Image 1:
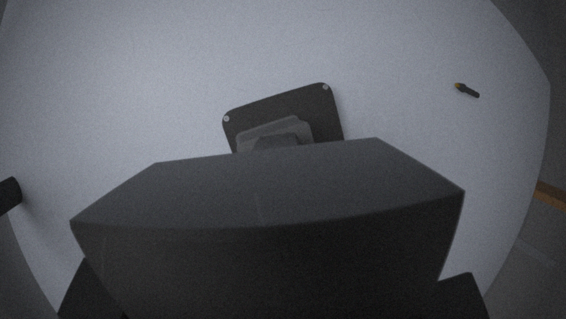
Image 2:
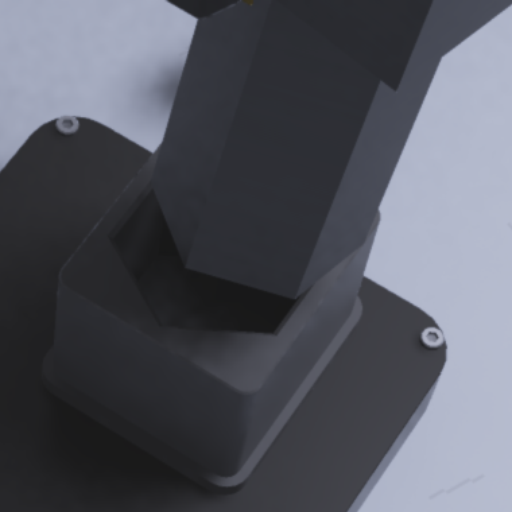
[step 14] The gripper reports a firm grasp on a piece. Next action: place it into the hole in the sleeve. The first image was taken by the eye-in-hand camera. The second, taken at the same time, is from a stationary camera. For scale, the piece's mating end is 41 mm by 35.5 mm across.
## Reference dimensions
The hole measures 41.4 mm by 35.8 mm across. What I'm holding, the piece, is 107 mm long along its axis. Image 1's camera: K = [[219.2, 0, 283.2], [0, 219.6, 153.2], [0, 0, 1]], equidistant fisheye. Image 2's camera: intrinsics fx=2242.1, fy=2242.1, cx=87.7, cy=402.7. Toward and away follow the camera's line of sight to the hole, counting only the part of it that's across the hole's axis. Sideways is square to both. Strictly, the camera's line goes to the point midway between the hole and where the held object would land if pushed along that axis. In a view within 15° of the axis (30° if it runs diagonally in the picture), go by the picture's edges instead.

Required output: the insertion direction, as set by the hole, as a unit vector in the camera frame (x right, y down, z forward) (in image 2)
[-0.05, 0.46, 0.89]
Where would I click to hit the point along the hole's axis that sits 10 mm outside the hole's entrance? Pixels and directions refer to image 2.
[227, 216]
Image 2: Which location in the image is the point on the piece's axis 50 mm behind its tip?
[325, 19]
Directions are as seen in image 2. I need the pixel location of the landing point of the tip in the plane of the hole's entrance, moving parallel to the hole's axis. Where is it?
[248, 251]
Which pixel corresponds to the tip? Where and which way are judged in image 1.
[280, 163]
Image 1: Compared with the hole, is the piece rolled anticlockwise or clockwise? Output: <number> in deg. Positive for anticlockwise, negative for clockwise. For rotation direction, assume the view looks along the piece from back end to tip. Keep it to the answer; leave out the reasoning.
-10
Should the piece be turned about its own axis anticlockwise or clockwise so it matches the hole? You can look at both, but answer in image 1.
Anticlockwise
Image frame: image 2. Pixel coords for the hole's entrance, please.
[221, 244]
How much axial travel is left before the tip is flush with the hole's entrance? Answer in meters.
0.0136 m
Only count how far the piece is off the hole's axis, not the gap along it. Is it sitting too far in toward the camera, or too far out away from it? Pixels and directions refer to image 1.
Too far in toward the camera
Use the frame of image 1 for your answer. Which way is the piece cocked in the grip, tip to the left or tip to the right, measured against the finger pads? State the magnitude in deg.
0 degrees
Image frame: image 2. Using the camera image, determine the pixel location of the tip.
[257, 212]
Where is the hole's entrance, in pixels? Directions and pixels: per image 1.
[282, 163]
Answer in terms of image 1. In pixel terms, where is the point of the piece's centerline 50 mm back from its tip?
[277, 204]
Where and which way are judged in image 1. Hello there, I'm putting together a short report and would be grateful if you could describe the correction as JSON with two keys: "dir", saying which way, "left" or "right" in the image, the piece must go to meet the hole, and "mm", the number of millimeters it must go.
{"dir": "right", "mm": 0.7}
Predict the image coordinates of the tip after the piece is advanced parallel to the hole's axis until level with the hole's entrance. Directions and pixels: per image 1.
[277, 157]
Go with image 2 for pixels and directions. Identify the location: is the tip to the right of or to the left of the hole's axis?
Right
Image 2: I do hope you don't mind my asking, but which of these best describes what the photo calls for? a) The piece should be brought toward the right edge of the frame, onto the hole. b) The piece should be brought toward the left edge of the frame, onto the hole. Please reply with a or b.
b
